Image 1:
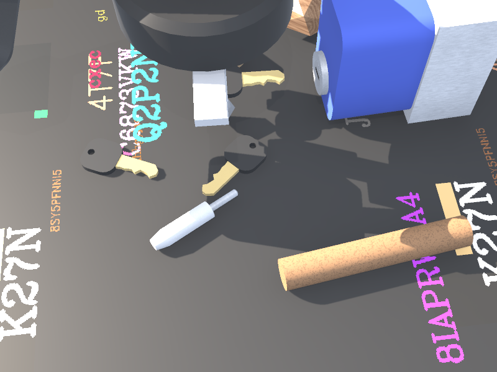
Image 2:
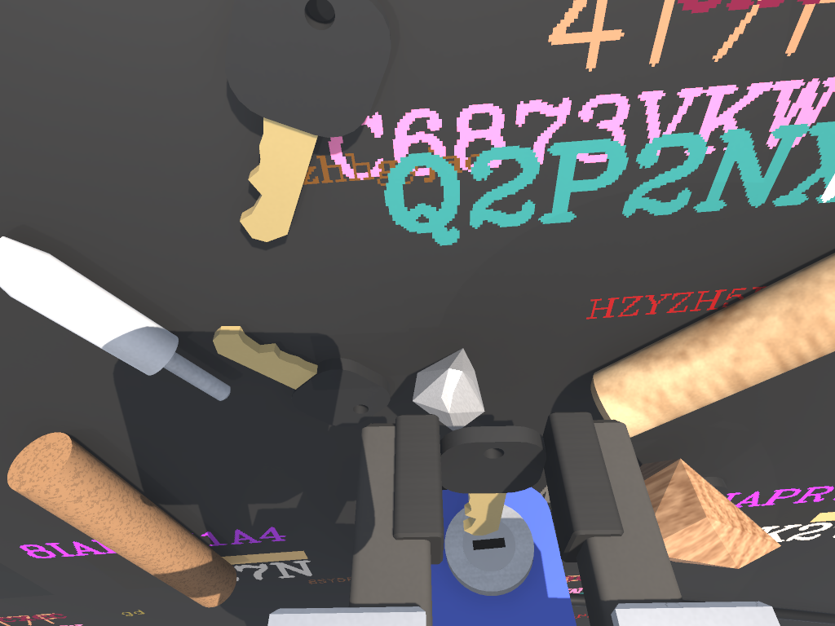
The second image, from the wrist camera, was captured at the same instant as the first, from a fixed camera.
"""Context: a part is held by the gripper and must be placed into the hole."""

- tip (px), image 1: (284, 77)
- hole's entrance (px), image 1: (317, 73)
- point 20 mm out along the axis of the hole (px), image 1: (282, 78)
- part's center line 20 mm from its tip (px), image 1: (248, 79)
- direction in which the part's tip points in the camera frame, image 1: [1.00, -0.07, 0.03]
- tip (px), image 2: (479, 530)
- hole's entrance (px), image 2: (488, 543)
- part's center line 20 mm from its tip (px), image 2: (485, 493)
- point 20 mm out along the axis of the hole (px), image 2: (488, 514)
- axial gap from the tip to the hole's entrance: 19.9 mm
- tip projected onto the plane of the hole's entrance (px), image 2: (480, 559)
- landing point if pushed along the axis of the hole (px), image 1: (318, 72)
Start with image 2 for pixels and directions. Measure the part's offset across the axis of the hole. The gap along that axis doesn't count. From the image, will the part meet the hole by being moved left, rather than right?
No
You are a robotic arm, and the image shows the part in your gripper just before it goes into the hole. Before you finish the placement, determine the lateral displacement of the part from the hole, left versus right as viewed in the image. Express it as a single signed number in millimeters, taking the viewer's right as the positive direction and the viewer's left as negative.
-2.4 mm
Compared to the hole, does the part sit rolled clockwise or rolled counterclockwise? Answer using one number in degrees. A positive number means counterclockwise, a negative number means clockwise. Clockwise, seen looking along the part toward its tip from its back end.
-2
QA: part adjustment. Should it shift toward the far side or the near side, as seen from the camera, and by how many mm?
Far side, 4.2 mm
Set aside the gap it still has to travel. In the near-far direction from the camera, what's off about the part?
It's too near the camera.
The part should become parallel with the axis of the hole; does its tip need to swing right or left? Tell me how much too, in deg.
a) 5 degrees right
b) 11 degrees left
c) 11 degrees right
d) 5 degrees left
a
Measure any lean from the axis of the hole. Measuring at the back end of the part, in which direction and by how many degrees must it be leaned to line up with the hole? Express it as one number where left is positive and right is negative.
+5°
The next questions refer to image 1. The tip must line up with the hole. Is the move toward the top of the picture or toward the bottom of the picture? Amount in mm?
0.3 mm down
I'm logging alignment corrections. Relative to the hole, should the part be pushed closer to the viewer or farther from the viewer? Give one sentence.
It should be pushed farther from the viewer.
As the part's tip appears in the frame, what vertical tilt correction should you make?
Tip tilted up
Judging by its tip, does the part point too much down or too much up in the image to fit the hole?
down
